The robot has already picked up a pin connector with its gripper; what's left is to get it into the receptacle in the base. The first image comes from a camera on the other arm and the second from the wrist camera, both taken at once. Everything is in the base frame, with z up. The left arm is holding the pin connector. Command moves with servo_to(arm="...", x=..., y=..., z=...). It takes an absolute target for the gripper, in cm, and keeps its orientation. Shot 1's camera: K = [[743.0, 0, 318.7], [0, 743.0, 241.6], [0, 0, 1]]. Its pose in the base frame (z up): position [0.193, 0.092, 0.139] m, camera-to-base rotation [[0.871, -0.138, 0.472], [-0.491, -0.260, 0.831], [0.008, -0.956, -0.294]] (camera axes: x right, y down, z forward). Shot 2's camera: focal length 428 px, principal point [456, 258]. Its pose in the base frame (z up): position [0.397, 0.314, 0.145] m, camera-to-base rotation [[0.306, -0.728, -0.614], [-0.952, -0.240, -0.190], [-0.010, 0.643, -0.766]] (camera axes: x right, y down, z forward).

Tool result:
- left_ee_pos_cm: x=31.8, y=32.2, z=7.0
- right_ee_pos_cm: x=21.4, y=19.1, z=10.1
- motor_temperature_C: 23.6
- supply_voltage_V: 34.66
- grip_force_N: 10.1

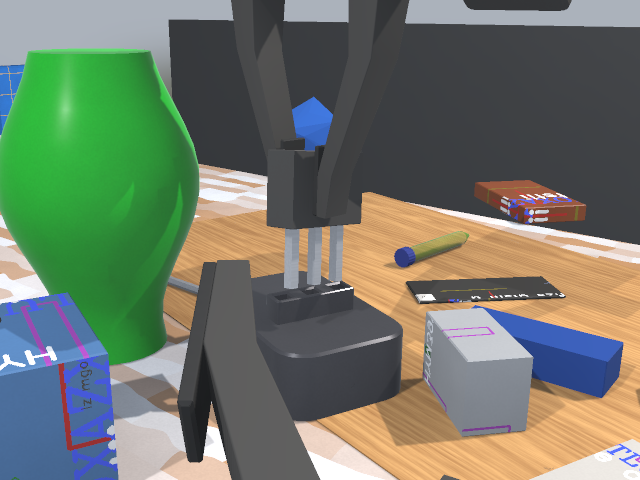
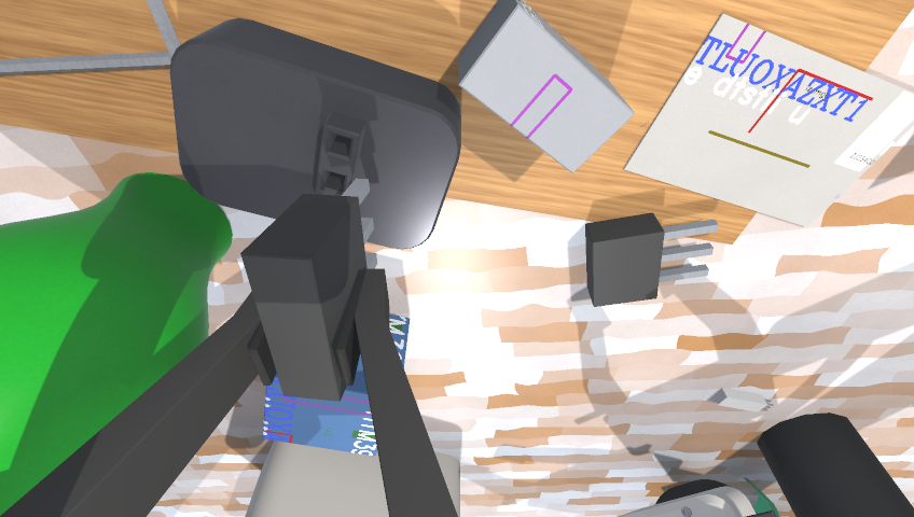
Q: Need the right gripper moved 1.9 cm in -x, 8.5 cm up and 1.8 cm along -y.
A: servo_to(arm="right", x=19.5, y=17.3, z=18.6)
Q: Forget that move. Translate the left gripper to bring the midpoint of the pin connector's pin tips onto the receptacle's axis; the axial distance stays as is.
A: servo_to(arm="left", x=32.4, y=33.4, z=7.0)
